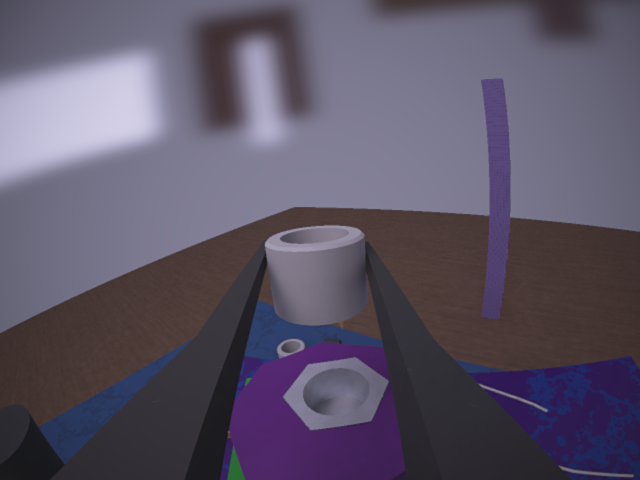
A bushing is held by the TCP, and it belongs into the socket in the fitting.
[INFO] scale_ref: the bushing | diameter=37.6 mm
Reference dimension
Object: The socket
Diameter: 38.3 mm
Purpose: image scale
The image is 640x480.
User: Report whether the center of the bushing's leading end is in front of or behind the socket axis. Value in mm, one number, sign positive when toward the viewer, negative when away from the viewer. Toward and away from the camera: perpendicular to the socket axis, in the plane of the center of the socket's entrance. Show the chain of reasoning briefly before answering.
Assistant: Lower end at x=320, y=302, socket at x=336, y=390
Gap along the axis ≈ 68.1 mm
Pushed straight in, it lands at x=338, y=410
Its miss has a component of 20.3 px toward the viewer
Scale that way ≈ 1.3 px/mm
Offset = 20.3 / 1.3 = 15.6 mm
Answer: 15.6

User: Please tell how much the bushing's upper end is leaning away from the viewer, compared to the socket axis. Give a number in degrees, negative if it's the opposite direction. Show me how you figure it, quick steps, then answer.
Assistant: Lower end at x=320, y=302
20 mm back along its center line: x=316, y=255
If it were straight, that would be at x=313, y=256
The difference has a component of 1.3 px away from the viewer
At about 0.91 px/mm, that's 1.3 / 0.91 = 1.4 mm
Its upper end leans asin(1.4 / 20) = 4° that way, so its lower end points toward the viewer
Answer: 4
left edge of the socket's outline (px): x=302, y=394
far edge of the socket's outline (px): x=332, y=368
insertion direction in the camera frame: [0.14, 0.93, 0.33]
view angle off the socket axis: 44 deg
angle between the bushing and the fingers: 102 deg
